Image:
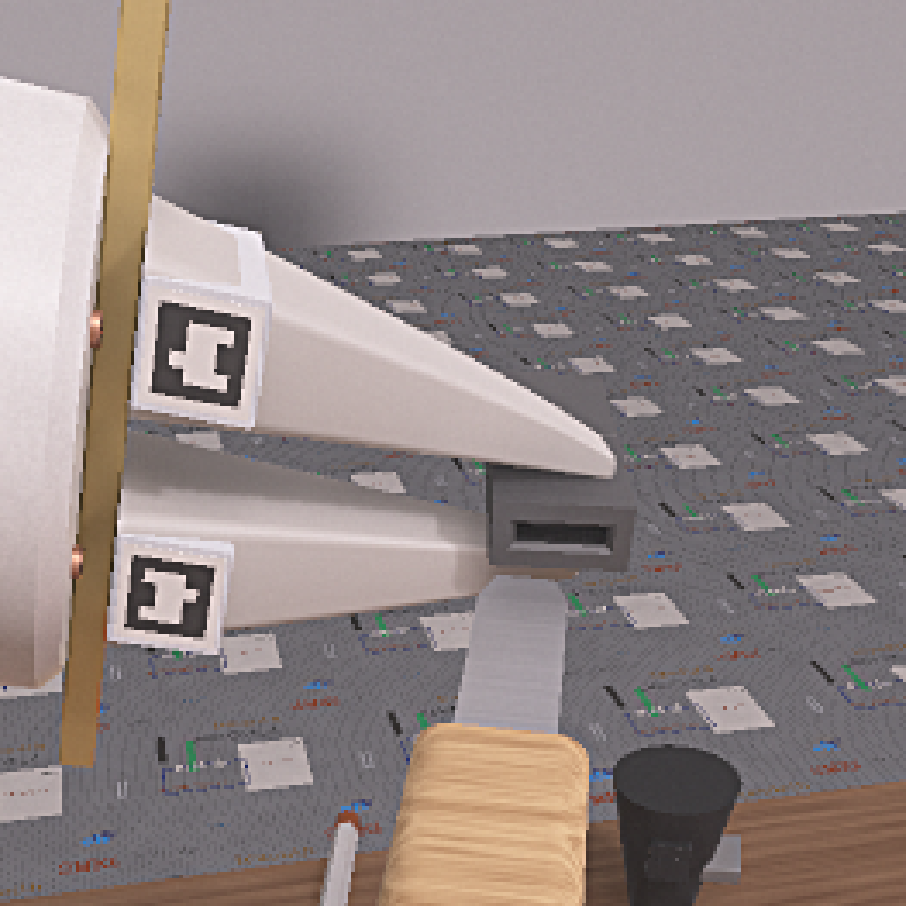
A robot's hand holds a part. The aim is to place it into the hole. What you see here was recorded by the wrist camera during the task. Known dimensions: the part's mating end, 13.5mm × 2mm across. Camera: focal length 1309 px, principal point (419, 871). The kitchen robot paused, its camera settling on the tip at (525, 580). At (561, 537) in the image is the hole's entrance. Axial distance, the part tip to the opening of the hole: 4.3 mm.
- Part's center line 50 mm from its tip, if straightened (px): (541, 755)
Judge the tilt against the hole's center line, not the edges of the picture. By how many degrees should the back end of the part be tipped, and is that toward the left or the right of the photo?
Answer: 6°, toward the right.
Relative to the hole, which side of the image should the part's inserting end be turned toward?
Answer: Left
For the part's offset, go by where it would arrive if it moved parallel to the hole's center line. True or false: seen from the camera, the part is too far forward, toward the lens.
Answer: False
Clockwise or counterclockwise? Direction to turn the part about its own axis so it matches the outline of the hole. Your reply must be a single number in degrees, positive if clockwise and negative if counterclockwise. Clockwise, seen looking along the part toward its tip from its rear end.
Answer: 0
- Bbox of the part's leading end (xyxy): [497, 574, 554, 586]
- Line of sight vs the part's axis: 27 degrees
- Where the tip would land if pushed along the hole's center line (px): (524, 568)
